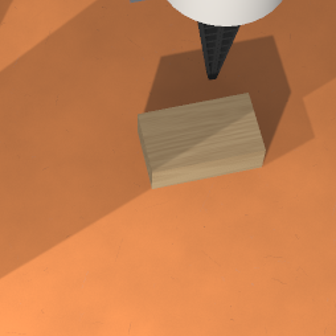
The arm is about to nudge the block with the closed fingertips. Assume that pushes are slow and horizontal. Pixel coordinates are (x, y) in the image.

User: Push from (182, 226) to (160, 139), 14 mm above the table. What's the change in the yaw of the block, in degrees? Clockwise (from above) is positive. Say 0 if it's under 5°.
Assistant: 33
